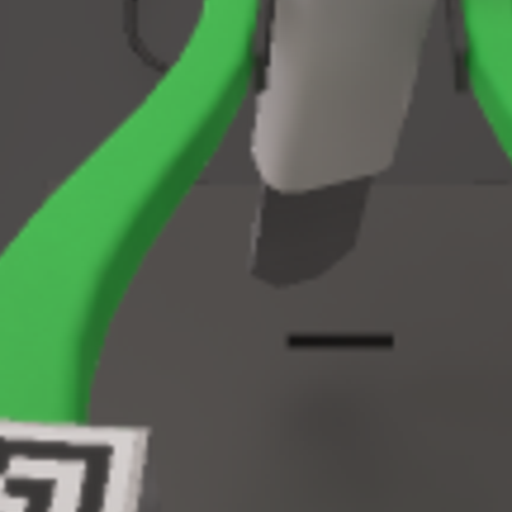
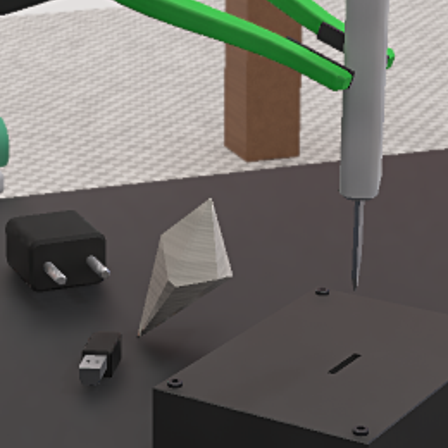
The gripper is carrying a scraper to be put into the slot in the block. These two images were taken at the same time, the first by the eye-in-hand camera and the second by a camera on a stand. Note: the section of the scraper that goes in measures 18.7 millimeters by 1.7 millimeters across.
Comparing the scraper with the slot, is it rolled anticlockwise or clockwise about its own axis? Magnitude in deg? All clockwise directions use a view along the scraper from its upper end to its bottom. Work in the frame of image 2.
Anticlockwise, 22°

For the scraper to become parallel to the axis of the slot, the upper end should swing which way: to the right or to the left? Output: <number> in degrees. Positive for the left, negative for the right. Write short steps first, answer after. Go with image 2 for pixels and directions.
Bottom at (356, 285)
50 mm back along its center line: (361, 152)
If it were straight, that would be at (360, 142)
The difference has a component of 1.4 px to the right
At about 3.1 px/mm, that's 1.4 / 3.1 = 0.5 mm
Its upper end leans asin(0.5 / 50) = 1° that way, so its bottom points to the left
Answer: +1

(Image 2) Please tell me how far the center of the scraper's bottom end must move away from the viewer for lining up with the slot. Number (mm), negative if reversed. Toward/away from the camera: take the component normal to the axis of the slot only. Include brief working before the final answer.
Image 2: bottom at (356, 285), slot at (344, 363)
Image 1: bottom at (297, 281), slot at (339, 342)
Let g be the gap along the axis, d the offset away from image 2's camera, and s the offset to the right in image 2
s ≈ 3.1 mm
In image 2 it looks 26.6 mm out along the axis: 0.92 g + 0.39 d = 26.6
In image 1 it looks -6.9 mm across the axis (right is positive): -0.91 d - 0.41 s = -6.9
Solving: g = 26.3 mm, d = 6.2 mm
Answer: -6.2

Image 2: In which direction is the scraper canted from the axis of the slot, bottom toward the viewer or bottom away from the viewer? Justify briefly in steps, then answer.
If it were straight, the scraper would be seen about 70° from end-on
It's seen about 60° from end-on
Its upper end leans 70 - 60 = 10° toward the viewer, so its bottom points away from the viewer
Answer: Away

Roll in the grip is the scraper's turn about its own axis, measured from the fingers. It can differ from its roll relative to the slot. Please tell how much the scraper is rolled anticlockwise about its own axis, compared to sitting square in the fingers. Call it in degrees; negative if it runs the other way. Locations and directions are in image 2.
+23

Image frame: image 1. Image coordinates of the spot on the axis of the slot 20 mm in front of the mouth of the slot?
(337, 296)

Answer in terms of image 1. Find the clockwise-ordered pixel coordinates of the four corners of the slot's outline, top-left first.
(287, 335), (392, 335), (392, 348), (286, 348)

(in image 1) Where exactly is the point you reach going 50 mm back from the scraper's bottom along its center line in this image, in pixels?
(333, 104)

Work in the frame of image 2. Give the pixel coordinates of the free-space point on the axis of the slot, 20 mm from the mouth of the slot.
(346, 308)

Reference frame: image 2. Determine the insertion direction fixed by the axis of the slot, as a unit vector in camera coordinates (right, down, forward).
[0.03, 0.94, 0.34]

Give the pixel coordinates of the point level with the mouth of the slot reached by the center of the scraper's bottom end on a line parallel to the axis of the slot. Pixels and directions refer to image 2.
(353, 357)

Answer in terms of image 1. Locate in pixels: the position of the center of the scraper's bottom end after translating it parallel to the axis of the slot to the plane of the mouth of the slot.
(303, 342)
